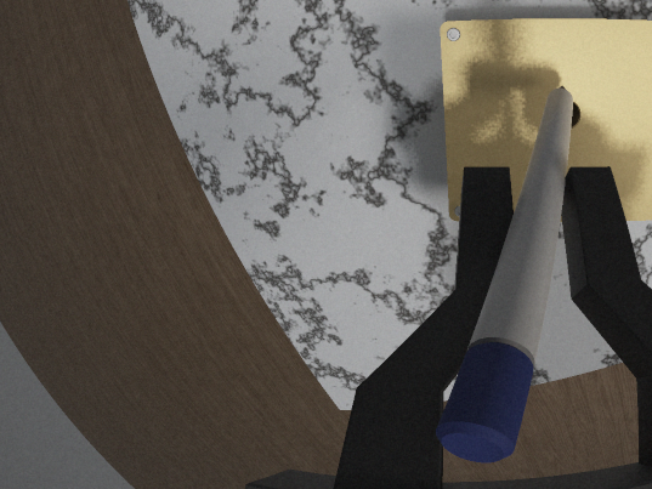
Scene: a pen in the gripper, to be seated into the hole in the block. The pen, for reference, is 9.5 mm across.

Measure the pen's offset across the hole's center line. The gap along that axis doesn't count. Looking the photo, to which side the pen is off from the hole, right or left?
Left

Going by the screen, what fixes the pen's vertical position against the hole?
Bring it lower

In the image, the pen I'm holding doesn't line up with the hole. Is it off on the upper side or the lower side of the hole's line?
upper

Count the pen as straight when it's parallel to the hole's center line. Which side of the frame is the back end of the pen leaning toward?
Left

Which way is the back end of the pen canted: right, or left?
It's canted left.

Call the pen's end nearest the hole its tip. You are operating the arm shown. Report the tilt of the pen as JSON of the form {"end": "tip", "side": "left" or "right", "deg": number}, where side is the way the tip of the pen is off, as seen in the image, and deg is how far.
{"end": "tip", "side": "right", "deg": 9}

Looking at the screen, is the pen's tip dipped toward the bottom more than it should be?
No

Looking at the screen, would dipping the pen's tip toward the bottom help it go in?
Yes
